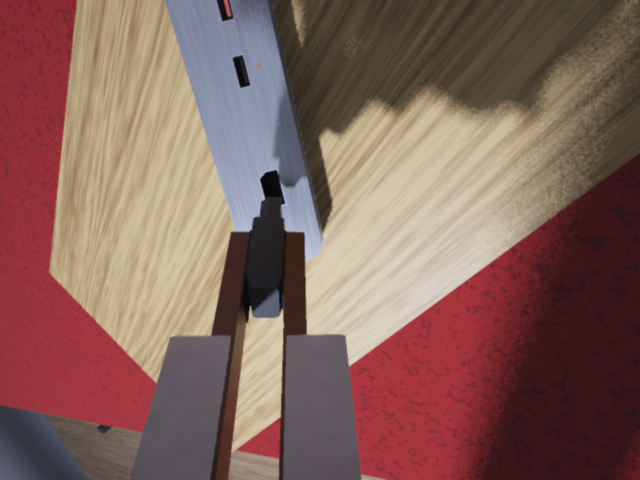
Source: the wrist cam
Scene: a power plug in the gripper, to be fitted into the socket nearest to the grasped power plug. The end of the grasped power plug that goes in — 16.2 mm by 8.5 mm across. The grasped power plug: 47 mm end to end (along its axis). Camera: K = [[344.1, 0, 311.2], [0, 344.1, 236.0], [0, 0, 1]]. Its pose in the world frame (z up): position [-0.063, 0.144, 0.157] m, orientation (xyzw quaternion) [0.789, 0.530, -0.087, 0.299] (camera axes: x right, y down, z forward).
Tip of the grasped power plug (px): (271, 211)
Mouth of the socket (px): (272, 189)
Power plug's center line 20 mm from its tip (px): (269, 244)
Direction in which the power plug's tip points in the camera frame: [-0.03, -0.71, 0.70]
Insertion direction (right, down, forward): [0.04, -0.33, 0.94]

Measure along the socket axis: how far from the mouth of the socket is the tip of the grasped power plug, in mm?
Hard to tell when looking along the axis: roughly 10 to 27 mm. A look from the side would settle it.
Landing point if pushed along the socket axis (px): (277, 202)
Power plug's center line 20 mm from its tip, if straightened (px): (263, 225)

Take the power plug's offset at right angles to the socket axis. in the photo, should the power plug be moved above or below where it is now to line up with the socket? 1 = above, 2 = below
1

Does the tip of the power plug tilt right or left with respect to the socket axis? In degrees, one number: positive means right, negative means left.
-4

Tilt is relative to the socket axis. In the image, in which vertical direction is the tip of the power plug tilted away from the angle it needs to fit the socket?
Up

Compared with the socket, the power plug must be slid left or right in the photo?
Left

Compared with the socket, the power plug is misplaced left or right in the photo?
Right

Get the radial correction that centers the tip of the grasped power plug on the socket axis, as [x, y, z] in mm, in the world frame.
[-6.7, 0.9, 0.4]

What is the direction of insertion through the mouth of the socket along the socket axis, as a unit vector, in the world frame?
[-0.11, -0.41, -0.91]

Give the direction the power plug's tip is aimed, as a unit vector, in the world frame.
[-0.52, -0.24, -0.82]

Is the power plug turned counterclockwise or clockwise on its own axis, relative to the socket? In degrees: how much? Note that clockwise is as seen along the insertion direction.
15° clockwise

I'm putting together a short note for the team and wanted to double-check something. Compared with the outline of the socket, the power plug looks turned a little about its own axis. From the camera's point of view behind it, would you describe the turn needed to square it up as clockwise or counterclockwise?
Counterclockwise

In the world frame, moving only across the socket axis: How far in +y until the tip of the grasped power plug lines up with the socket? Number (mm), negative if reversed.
0.9

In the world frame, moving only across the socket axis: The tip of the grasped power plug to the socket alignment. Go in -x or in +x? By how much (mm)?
6.7 mm -x
